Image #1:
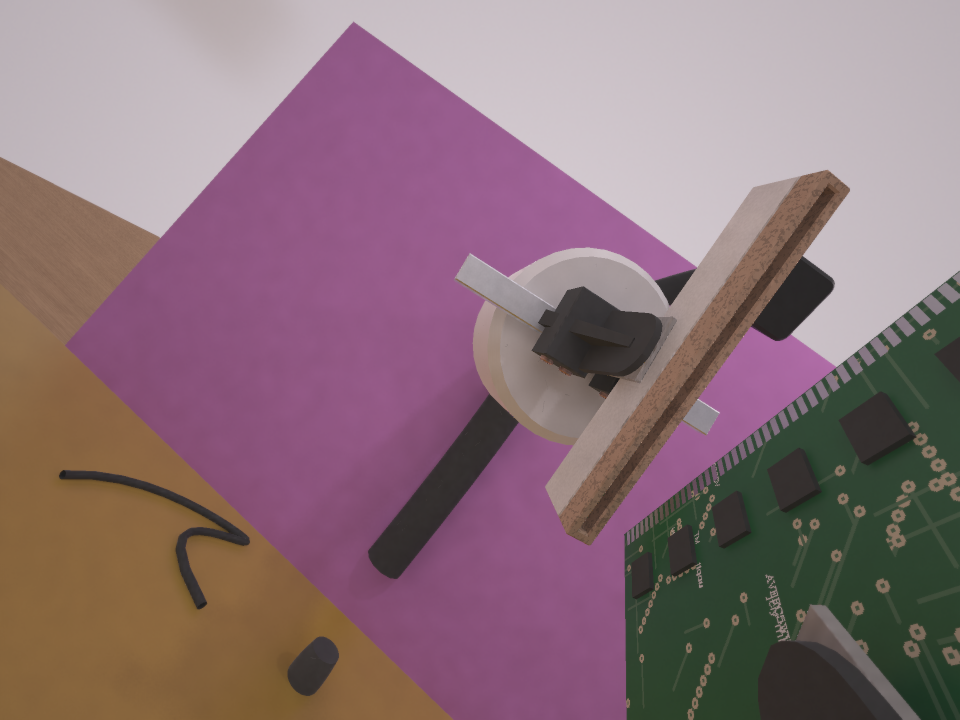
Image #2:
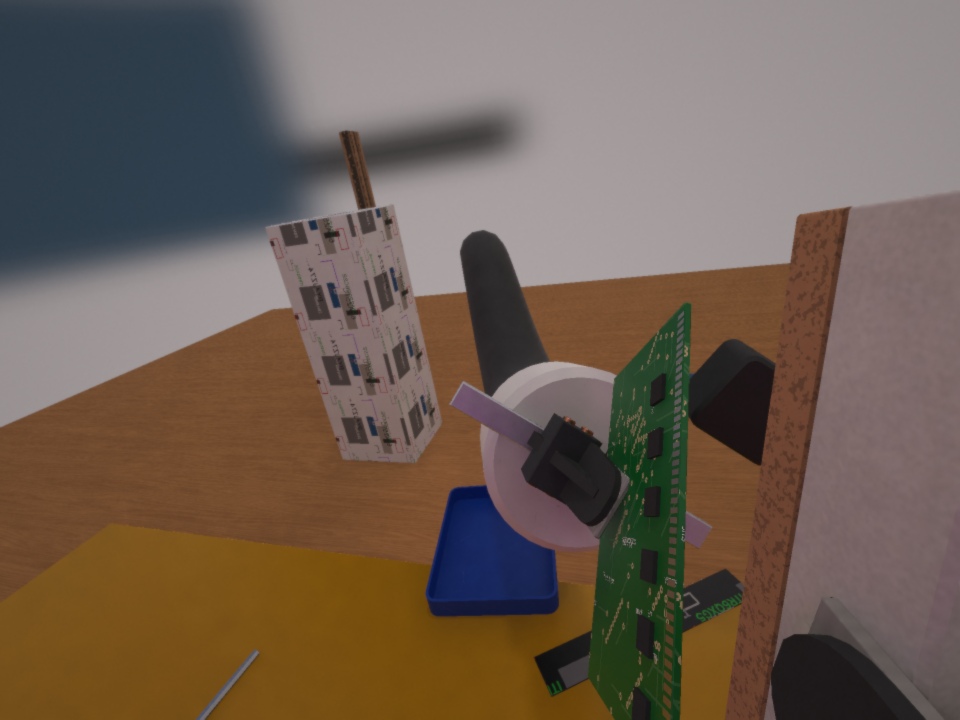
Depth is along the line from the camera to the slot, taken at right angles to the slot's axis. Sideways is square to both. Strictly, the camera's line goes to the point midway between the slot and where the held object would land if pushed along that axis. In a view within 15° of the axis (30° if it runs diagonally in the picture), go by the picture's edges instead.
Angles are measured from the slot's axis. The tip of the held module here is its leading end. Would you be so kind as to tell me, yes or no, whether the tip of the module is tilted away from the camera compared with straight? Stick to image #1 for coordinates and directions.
Yes
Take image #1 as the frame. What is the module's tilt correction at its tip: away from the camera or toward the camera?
The tip needs 7° toward the camera.
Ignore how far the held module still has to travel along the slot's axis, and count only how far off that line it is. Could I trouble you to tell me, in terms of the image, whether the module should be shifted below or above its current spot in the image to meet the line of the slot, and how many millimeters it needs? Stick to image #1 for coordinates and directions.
Above, 3.6 mm
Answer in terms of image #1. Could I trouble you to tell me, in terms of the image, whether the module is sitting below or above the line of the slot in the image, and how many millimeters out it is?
Below, 3.6 mm
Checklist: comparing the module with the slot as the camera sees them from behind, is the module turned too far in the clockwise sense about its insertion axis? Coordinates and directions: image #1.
No
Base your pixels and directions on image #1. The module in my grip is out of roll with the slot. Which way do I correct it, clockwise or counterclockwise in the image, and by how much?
Clockwise, by 11°.
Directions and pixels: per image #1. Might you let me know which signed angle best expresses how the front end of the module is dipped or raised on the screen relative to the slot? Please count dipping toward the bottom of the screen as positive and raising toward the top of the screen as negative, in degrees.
-32°
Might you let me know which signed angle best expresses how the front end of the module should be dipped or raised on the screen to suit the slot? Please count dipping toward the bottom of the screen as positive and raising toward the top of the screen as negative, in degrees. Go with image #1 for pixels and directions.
+32°
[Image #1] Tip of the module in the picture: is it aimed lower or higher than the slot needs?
higher
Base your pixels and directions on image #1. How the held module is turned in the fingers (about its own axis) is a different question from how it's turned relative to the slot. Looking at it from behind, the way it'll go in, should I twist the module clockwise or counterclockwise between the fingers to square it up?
counterclockwise
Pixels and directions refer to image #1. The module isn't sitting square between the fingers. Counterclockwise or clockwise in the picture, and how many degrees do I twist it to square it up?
Counterclockwise, 17°
